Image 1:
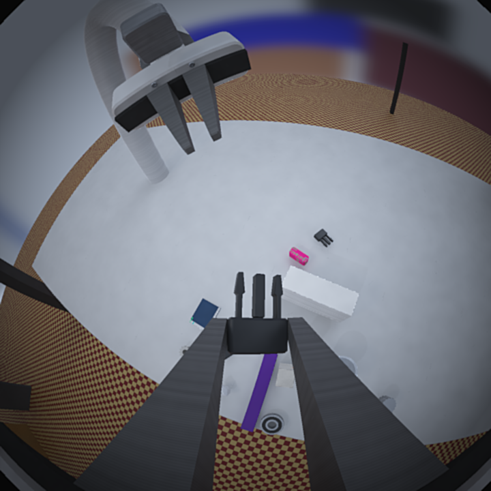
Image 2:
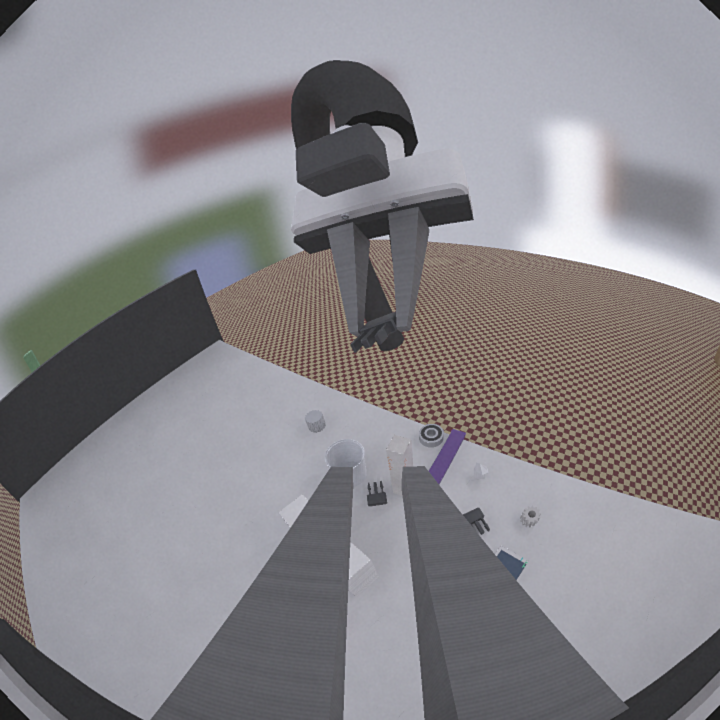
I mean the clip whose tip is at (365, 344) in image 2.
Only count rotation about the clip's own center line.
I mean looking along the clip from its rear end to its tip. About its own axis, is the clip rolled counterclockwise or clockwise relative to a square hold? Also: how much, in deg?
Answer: clockwise, 13°
